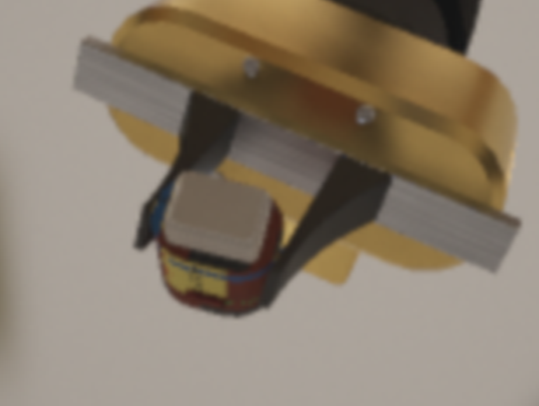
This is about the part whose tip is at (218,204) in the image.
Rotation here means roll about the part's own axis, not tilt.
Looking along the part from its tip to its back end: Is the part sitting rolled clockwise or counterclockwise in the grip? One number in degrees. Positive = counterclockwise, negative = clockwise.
12
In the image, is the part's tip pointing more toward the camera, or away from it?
Toward
